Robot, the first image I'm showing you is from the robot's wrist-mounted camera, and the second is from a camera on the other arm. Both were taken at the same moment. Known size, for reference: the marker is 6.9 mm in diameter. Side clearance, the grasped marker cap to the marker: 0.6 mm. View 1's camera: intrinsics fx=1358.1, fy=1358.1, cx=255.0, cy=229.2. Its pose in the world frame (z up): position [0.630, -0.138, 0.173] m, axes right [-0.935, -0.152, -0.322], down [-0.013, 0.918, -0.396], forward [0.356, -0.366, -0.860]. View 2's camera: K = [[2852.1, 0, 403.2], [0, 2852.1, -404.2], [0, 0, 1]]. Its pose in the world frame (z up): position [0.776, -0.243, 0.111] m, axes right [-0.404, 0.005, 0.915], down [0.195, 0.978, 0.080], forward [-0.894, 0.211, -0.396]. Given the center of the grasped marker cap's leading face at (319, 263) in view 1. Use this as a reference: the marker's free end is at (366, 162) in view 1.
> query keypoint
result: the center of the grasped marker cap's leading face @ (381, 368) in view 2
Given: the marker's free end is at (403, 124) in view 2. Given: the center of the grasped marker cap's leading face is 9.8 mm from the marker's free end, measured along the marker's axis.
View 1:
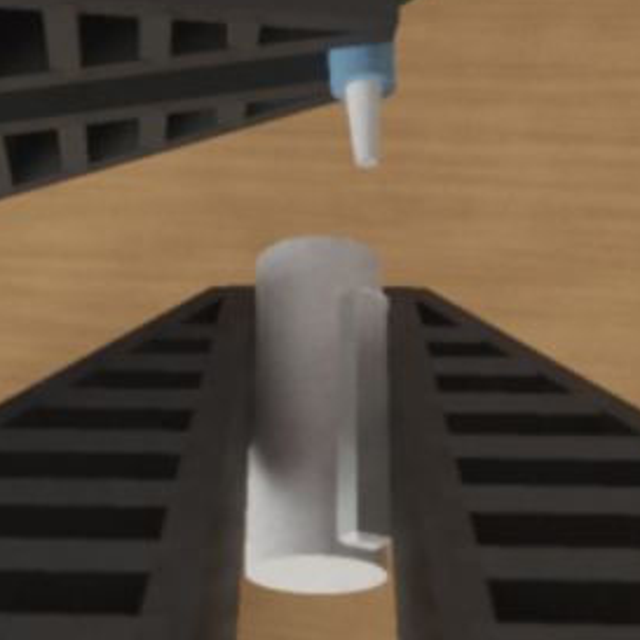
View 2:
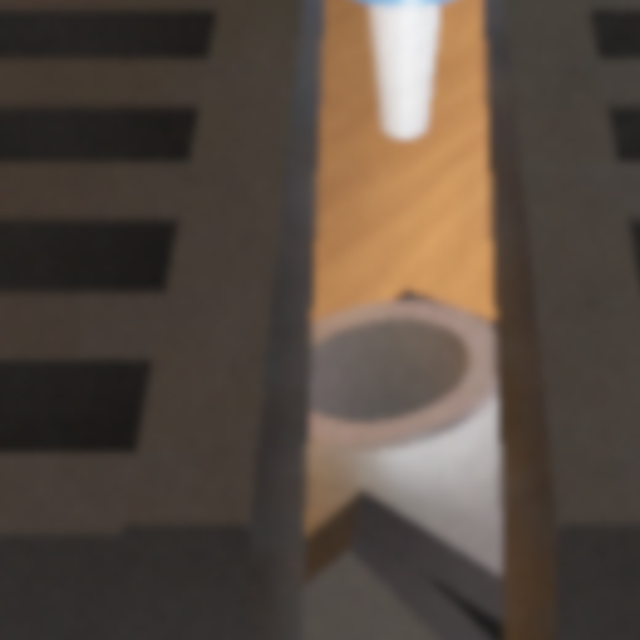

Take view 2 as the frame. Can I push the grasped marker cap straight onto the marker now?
Not yet. Tilt the grasped marker cap's rear end 8° left and 3° to the far side, pivoting on its leading end. Shift the grasped marker cap 1 mm right and 5 mm to the far side. Then push it straight on.
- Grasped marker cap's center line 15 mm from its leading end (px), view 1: (317, 417)
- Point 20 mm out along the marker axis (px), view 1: (375, 369)
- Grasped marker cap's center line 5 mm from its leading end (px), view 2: (397, 463)
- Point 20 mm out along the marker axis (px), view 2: (403, 487)
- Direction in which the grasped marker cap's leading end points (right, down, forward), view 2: [-0.14, -0.94, -0.31]
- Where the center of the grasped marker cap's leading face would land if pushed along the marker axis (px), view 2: (381, 181)
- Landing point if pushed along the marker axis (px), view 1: (316, 165)

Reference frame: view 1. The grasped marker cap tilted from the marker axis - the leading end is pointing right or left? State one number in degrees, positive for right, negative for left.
+2

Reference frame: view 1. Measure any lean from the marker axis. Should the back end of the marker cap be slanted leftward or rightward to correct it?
It should be slanted rightward.
